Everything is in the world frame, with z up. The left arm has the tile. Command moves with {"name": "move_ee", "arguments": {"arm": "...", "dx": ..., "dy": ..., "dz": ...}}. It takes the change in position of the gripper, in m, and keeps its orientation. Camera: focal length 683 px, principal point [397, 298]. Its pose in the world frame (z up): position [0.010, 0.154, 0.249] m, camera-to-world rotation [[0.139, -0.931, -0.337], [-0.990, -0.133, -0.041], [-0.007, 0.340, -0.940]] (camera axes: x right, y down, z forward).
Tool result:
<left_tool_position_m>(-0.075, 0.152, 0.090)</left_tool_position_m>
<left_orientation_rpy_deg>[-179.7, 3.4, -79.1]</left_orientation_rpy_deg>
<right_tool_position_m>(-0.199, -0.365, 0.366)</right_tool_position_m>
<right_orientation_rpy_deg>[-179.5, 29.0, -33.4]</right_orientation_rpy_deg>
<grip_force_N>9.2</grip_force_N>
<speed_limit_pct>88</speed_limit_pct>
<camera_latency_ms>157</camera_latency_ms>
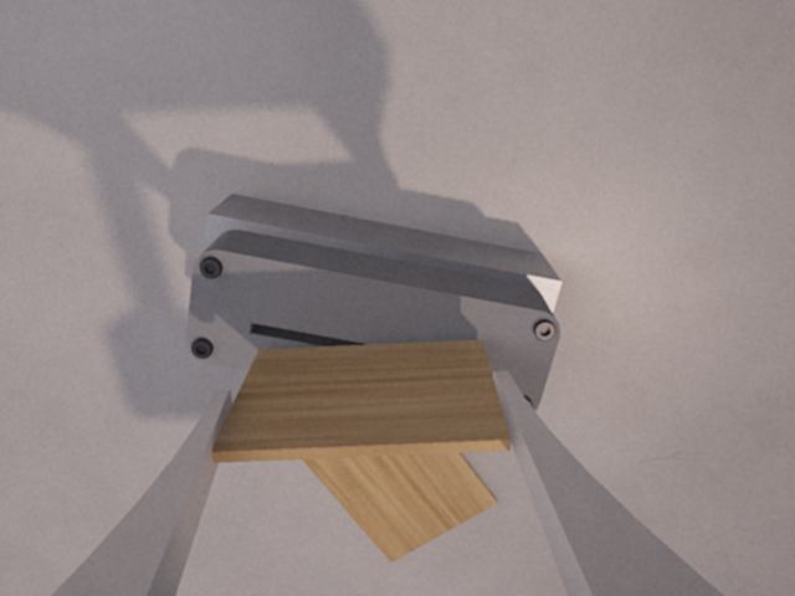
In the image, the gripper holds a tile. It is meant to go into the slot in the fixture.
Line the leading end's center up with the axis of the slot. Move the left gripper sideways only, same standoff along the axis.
{"name": "move_ee", "arguments": {"arm": "left", "dx": -0.002, "dy": 0.003, "dz": 0.000}}

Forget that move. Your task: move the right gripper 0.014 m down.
{"name": "move_ee", "arguments": {"arm": "right", "dx": 0.000, "dy": 0.000, "dz": -0.014}}

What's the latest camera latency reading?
157 ms
